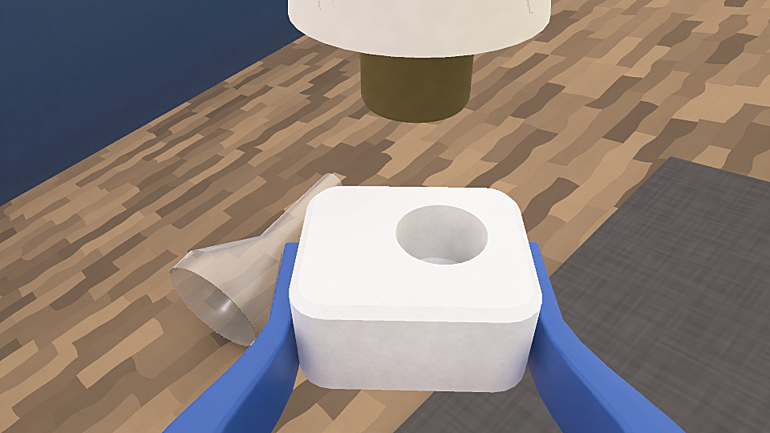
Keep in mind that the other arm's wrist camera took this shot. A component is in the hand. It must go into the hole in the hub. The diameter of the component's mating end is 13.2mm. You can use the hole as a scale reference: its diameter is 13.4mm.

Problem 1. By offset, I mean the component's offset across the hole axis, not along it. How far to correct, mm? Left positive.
-4 mm
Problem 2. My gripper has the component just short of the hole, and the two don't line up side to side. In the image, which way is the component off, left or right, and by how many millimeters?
Left, 4 mm
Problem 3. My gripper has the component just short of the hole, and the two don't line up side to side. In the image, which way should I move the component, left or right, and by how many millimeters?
Right, 4 mm
